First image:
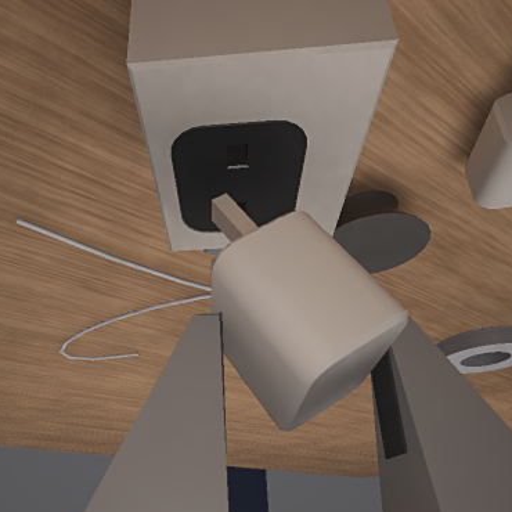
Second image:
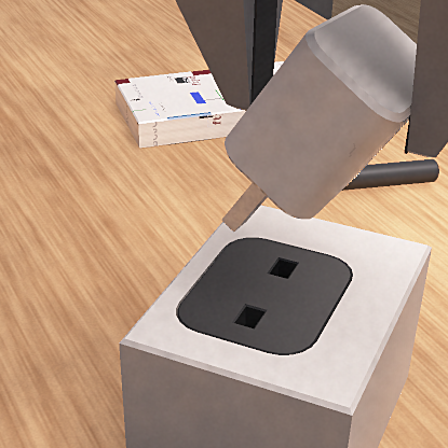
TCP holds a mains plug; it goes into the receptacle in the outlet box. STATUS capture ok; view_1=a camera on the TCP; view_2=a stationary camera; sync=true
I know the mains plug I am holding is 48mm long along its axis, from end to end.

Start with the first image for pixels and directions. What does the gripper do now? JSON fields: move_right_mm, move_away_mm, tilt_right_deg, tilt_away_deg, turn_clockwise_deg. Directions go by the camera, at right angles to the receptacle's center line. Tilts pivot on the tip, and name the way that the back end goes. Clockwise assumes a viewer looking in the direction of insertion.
{"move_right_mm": 6.2, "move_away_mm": 4.8, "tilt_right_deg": -32, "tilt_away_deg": 4, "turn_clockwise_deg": -5}

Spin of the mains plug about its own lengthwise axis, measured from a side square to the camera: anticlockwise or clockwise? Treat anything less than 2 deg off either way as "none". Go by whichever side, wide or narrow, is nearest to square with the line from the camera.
clockwise
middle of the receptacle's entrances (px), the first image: (237, 185)
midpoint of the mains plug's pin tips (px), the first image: (216, 237)
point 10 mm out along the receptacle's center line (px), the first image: (239, 214)
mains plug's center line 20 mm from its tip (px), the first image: (262, 291)
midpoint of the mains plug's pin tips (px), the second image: (253, 204)
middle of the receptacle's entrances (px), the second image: (267, 291)
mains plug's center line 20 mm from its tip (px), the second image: (302, 147)
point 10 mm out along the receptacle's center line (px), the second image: (269, 257)
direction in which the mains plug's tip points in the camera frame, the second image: [-0.52, 0.57, 0.63]
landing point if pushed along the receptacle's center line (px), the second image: (250, 274)
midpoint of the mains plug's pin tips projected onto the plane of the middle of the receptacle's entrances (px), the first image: (214, 175)
